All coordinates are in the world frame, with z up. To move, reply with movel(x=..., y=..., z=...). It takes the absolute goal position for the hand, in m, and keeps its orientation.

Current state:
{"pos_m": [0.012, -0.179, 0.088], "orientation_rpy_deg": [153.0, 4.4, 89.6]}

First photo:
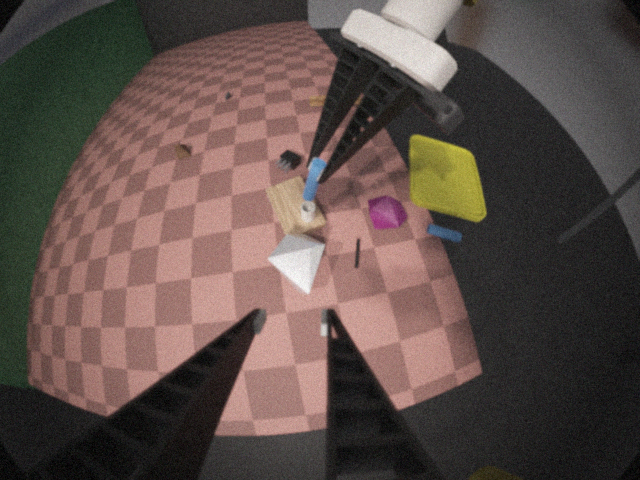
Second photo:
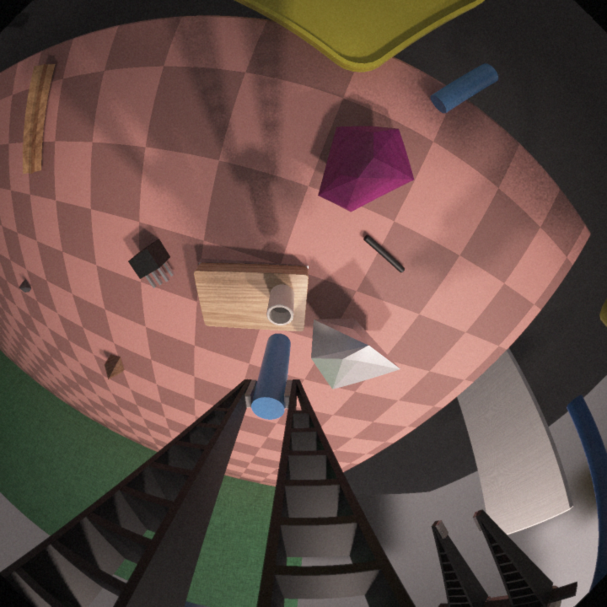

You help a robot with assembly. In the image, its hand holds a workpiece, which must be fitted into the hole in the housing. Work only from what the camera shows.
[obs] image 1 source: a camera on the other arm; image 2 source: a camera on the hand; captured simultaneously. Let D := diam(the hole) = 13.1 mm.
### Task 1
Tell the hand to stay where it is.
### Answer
movel(x=0.012, y=-0.179, z=0.088)
